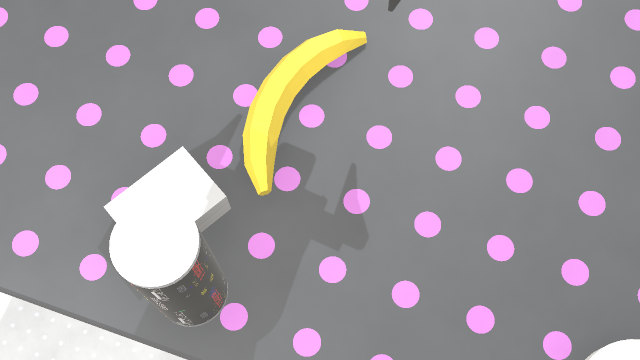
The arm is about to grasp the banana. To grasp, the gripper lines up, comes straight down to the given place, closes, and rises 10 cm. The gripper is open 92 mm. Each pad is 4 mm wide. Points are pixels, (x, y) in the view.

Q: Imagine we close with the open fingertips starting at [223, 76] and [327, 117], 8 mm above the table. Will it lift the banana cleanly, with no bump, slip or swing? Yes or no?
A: Yes

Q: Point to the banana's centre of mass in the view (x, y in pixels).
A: [288, 93]
